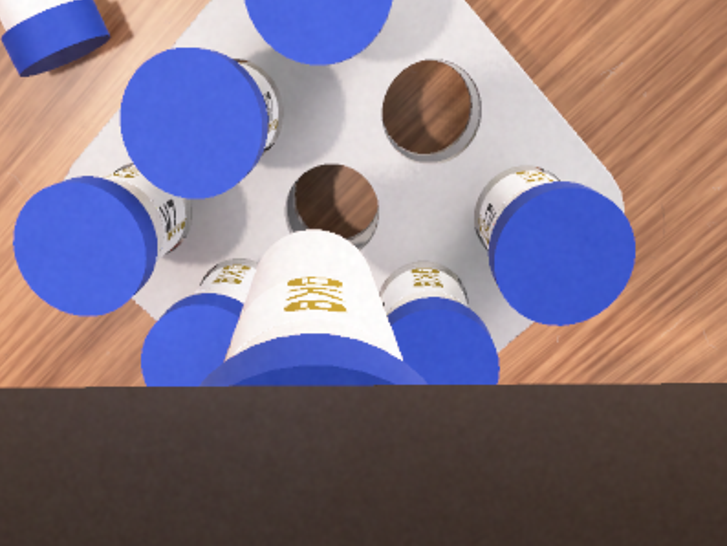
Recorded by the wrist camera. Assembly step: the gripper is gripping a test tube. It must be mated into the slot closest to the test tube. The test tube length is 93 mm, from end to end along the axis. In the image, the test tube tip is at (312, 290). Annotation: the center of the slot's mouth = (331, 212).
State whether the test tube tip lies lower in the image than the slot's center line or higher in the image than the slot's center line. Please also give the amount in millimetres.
lower, 4.2 mm
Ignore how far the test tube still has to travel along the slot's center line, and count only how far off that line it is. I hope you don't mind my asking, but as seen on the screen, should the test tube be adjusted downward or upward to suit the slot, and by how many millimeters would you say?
Upward, 4.2 mm
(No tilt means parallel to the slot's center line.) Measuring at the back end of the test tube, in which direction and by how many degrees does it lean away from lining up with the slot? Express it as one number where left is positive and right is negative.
-4.3°
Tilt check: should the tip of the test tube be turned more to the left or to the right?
right
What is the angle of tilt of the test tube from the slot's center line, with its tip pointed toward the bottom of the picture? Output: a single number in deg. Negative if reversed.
2.4
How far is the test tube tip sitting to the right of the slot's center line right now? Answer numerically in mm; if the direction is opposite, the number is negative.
-0.2
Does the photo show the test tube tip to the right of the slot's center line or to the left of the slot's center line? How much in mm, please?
left, 0.2 mm
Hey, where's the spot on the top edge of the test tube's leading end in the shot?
(312, 235)
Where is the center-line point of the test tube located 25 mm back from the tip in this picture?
(313, 322)
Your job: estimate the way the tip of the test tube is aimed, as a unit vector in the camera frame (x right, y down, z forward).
[-0.02, -0.35, 0.94]
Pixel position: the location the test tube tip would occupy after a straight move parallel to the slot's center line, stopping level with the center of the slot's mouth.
(331, 229)
